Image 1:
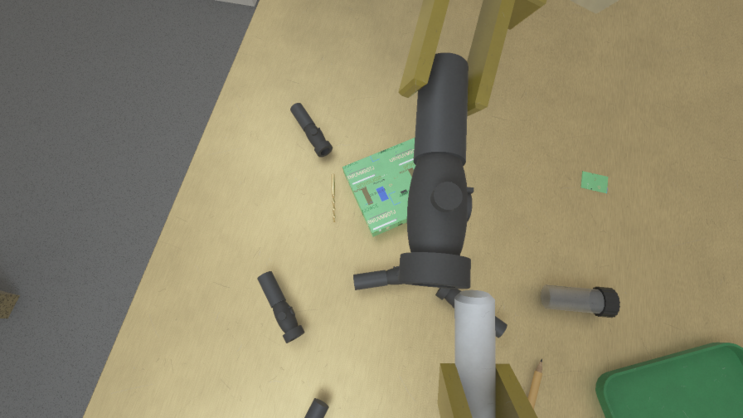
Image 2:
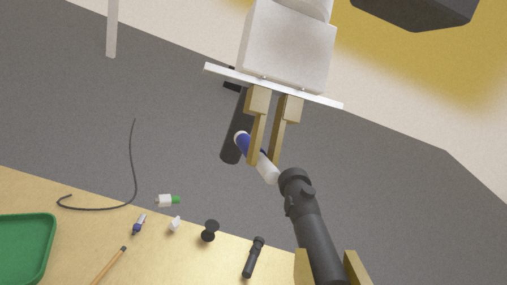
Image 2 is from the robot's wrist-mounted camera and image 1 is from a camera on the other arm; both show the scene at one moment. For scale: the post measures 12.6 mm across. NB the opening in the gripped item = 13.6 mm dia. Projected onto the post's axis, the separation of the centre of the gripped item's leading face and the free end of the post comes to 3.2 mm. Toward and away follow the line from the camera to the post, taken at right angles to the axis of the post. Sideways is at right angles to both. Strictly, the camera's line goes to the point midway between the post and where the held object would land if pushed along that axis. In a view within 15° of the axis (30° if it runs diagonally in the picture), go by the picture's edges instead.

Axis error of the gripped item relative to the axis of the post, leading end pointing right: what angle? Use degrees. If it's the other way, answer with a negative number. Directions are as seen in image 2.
16
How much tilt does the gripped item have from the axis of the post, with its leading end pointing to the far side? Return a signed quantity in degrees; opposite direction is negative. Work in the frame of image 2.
-4
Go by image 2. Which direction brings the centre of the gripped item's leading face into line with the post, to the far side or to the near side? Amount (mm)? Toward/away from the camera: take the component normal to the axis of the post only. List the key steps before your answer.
Image 2: leading end at (292, 179), post at (273, 177)
Image 1: leading end at (433, 285), post at (474, 293)
Let g be the gap along the axis, d the offset away from image 2's camera, and s the offset to the right in image 2
s ≈ 9.2 mm
In image 2 it looks 9.9 mm out along the axis: 0.51 g + 0.86 d - 0.04 s = 9.9
In image 1 it looks 1.7 mm out along the axis: 0.97 g + 0.08 d - 0.24 s = 1.7
Solving: g = 3.2 mm, d = 10.0 mm
Final answer: 10.0 mm to the near side
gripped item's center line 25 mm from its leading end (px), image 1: (437, 209)
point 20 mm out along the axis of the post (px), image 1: (474, 231)
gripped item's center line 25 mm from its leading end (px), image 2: (301, 204)
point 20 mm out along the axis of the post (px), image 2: (283, 190)
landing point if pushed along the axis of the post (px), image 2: (291, 177)
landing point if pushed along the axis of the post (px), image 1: (433, 295)
